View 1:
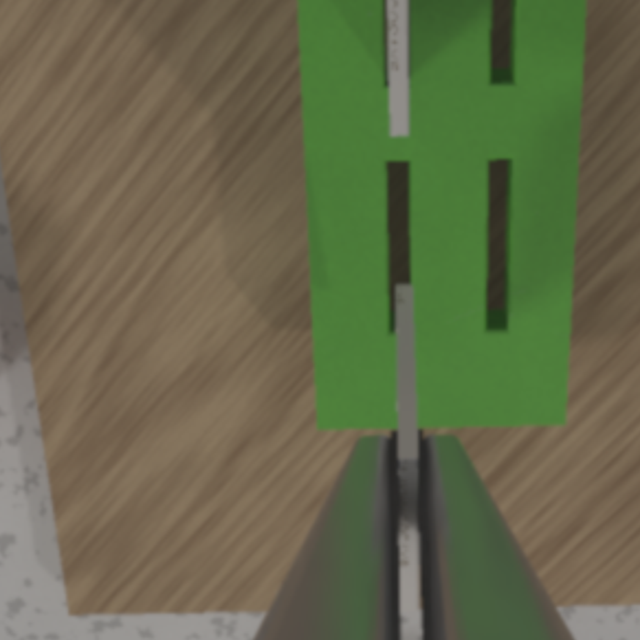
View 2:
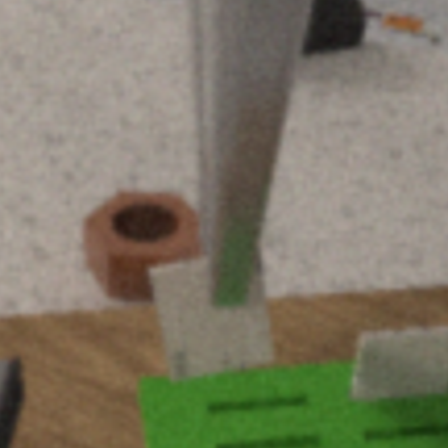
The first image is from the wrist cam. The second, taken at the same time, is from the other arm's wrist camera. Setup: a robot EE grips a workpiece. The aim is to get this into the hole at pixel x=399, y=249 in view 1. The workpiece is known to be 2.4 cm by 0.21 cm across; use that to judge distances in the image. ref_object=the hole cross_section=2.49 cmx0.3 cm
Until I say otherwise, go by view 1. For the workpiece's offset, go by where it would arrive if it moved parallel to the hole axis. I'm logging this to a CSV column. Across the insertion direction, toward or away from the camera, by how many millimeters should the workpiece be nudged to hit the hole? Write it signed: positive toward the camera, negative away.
9.8

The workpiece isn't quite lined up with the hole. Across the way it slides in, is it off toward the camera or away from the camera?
away

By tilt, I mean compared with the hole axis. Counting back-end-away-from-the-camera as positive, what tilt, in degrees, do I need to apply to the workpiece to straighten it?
-9.2 degrees
